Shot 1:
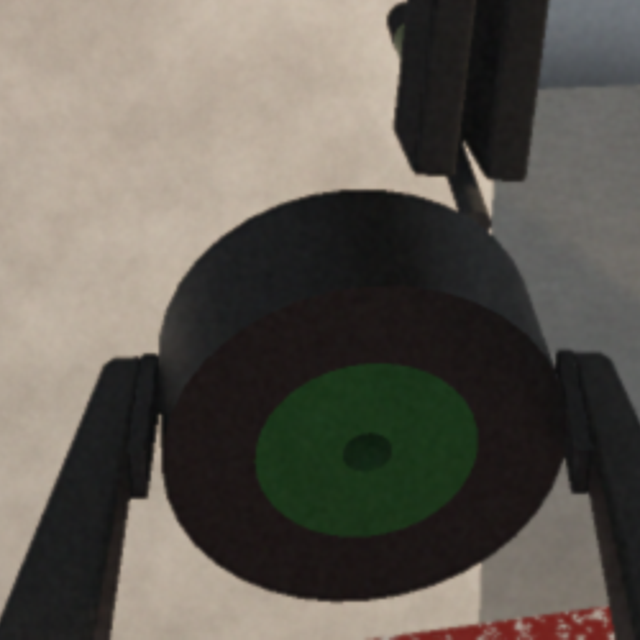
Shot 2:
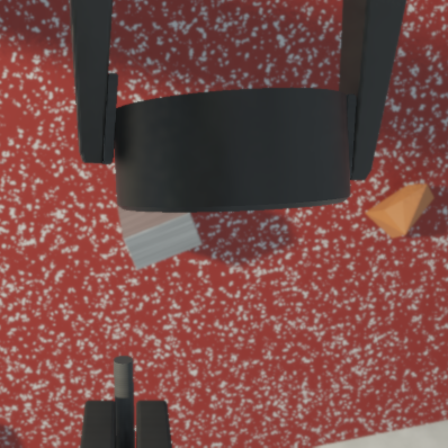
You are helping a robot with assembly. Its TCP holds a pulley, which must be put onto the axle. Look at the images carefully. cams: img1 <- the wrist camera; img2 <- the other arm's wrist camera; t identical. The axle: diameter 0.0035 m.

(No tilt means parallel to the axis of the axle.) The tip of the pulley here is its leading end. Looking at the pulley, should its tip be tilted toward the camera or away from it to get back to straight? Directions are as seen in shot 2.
away
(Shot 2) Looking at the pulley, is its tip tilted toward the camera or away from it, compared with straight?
toward
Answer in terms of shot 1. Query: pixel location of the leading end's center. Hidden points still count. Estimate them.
(346, 342)
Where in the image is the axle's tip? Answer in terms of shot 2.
(123, 359)
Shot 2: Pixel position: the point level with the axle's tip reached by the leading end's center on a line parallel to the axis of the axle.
(230, 359)
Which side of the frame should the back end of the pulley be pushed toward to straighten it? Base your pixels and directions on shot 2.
Right
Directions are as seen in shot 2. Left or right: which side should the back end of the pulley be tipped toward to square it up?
Right
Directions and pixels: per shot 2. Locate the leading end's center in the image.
(228, 203)
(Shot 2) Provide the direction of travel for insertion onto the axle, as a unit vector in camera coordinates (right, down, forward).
[0.02, 1.00, 0.08]
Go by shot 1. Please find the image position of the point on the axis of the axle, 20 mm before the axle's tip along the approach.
(509, 316)
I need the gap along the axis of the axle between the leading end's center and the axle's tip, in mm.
28 mm
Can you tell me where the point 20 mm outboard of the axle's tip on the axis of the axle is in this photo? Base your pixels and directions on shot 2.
(120, 249)
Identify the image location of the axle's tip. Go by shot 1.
(477, 224)
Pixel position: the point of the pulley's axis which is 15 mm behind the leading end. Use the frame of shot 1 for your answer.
(365, 441)
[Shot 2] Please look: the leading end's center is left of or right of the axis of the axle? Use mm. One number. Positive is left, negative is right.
-19
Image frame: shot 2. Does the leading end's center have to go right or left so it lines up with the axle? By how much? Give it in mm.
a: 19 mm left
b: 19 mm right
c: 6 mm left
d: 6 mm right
a
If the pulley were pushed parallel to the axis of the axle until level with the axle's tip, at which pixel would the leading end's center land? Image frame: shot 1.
(322, 208)
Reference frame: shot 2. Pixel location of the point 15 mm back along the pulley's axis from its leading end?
(224, 116)
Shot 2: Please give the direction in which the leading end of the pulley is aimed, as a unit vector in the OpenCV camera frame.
[0.05, 1.00, 0.01]
